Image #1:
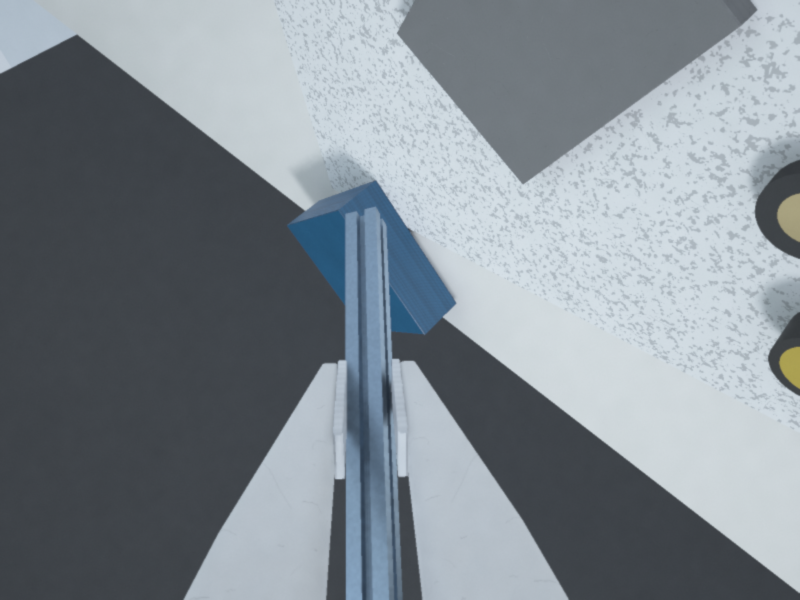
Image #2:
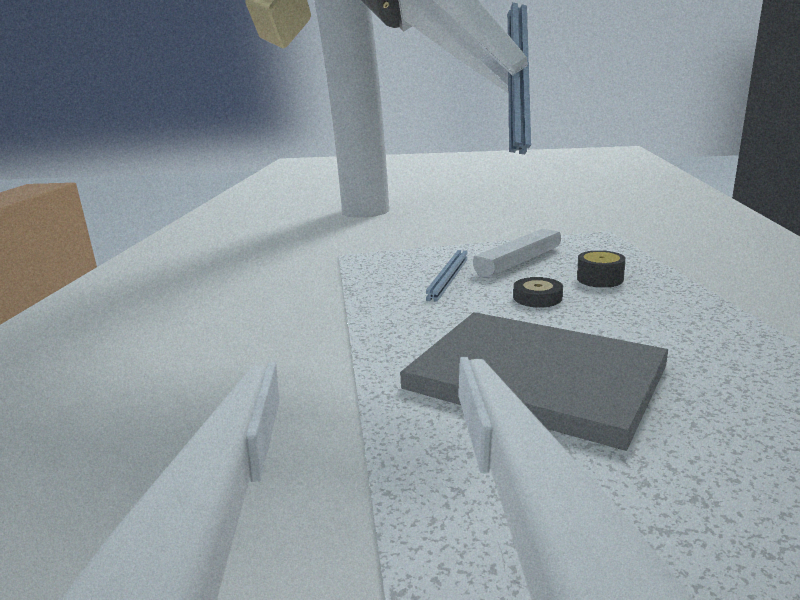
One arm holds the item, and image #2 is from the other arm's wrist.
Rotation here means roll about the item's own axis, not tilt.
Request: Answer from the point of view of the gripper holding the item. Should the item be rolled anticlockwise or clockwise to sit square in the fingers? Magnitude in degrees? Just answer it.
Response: 19 deg clockwise

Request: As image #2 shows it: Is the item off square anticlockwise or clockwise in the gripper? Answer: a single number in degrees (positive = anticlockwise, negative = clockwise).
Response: -19

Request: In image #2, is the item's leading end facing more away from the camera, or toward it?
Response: Toward
